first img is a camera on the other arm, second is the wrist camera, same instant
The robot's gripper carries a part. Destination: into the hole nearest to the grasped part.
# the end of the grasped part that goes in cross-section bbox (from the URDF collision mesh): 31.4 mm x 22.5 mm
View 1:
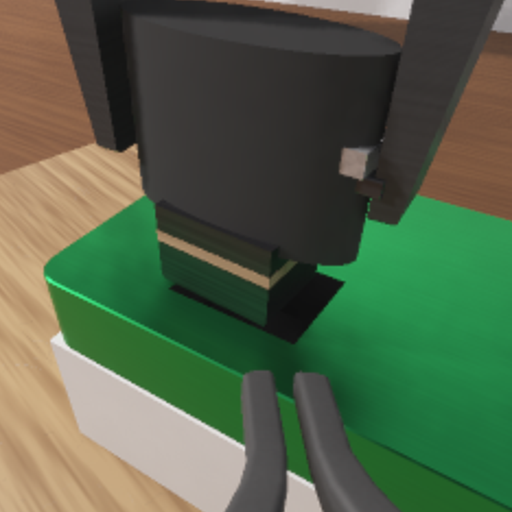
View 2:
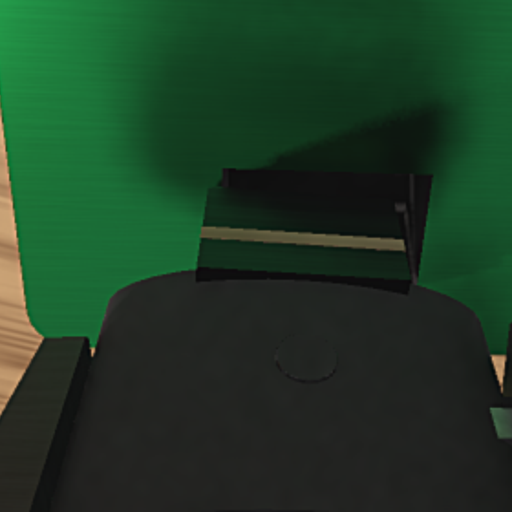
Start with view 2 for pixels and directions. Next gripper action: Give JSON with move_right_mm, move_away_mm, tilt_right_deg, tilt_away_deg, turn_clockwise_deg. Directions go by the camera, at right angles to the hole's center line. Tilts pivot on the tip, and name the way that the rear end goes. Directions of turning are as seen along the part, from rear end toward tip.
{"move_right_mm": 5.0, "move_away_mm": -0.8, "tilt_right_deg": 0, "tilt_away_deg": 0, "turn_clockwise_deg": -3}
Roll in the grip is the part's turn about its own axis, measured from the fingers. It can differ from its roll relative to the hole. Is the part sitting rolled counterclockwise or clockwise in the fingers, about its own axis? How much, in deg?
7° clockwise
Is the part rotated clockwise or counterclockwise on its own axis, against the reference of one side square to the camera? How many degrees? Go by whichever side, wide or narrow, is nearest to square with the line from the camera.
7° clockwise
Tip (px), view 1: (238, 279)
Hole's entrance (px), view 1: (257, 285)
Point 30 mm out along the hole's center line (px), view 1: (263, 174)
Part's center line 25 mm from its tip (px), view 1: (240, 189)
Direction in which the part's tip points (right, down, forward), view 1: [0.03, 0.70, 0.72]
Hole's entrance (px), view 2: (323, 235)
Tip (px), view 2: (295, 243)
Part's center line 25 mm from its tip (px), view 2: (297, 349)
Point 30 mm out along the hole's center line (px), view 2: (333, 367)
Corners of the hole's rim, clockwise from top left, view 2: (222, 168), (433, 174), (415, 297), (221, 292)
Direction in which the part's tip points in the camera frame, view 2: [-0.03, -0.43, 0.90]
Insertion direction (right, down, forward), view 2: [-0.03, -0.43, 0.90]
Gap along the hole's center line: 1 mm
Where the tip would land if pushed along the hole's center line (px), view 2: (295, 240)
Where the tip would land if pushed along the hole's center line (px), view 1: (238, 281)
